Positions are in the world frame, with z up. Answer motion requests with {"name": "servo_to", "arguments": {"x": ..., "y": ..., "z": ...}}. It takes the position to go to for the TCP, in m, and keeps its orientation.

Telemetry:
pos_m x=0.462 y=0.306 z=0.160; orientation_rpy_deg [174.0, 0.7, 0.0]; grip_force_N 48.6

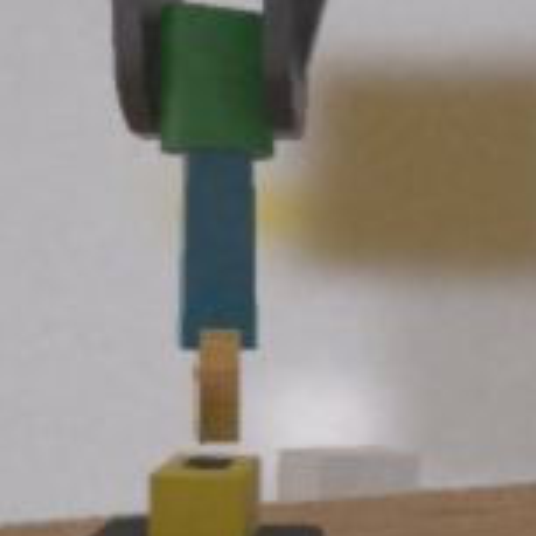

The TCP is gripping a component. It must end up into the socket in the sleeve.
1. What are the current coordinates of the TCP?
x=0.462 y=0.306 z=0.160
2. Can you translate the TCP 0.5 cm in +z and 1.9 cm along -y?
{"name": "servo_to", "arguments": {"x": 0.462, "y": 0.287, "z": 0.165}}
